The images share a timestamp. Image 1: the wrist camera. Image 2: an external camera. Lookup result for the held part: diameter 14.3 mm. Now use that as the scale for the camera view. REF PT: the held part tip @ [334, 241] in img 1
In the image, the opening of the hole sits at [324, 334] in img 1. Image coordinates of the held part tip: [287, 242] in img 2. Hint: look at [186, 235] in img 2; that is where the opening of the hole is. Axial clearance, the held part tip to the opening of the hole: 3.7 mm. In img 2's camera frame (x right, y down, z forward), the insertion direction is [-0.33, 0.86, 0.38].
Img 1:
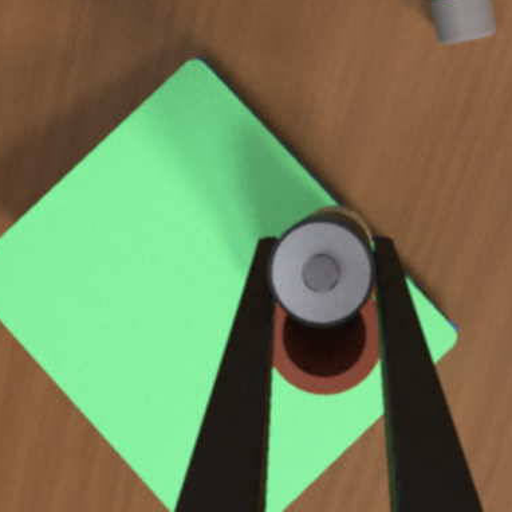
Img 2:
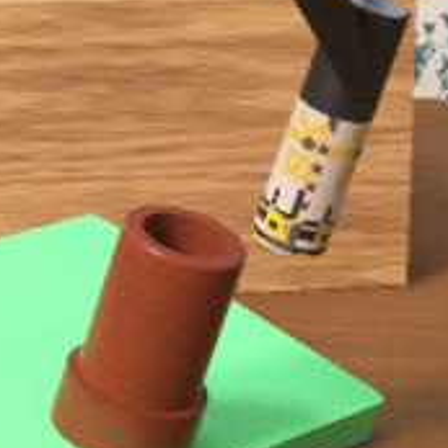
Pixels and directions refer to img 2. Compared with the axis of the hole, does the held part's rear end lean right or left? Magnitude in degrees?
0°

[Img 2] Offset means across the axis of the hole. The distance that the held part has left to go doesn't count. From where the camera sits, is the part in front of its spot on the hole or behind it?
behind

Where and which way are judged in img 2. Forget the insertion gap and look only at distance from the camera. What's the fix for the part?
Move it toward the camera.

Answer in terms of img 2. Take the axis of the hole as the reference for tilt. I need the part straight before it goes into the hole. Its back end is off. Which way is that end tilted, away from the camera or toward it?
Away from the camera.

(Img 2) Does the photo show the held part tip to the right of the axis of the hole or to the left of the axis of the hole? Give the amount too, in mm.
Right, 18 mm

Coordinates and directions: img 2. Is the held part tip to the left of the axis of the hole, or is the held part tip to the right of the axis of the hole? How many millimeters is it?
Right, 18 mm
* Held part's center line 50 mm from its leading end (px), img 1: [321, 272]
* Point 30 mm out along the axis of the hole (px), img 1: [324, 375]
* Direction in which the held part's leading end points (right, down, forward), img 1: [0.08, 0.09, 0.99]
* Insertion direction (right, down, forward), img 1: [0.03, 0.07, 1.00]
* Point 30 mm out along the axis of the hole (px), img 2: [233, 93]
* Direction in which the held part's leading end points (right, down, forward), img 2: [-0.34, 0.88, 0.34]
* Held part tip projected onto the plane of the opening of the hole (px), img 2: [281, 259]
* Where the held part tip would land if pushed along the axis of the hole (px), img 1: [334, 240]

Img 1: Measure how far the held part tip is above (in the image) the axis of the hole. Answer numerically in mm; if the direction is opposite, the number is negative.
+18

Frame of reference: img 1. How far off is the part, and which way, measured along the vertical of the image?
18 mm toward the top

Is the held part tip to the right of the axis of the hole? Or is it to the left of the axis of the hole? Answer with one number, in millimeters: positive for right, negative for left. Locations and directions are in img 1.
+2
